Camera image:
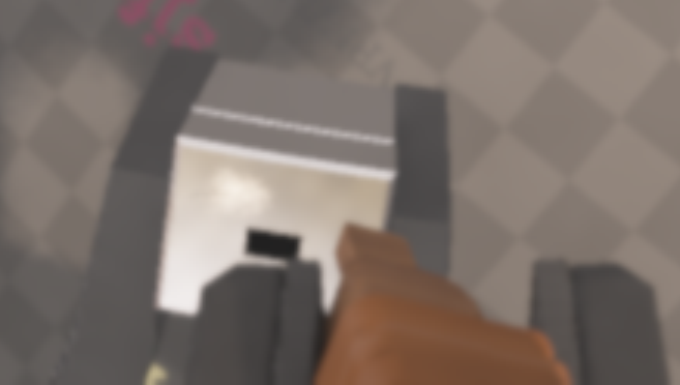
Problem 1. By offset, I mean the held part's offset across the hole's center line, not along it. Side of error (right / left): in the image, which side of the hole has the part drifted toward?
Right

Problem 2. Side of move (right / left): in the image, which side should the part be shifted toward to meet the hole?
Left

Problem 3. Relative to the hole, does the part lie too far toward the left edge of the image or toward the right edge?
It lies too far toward the right edge.

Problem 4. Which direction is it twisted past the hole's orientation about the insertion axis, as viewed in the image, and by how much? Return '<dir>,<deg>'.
clockwise,10.7

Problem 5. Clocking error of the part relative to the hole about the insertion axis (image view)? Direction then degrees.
CW 10.7 deg

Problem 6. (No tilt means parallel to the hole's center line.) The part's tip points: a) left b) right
a

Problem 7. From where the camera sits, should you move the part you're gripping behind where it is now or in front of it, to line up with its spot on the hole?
Behind

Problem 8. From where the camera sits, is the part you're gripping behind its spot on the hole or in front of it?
In front
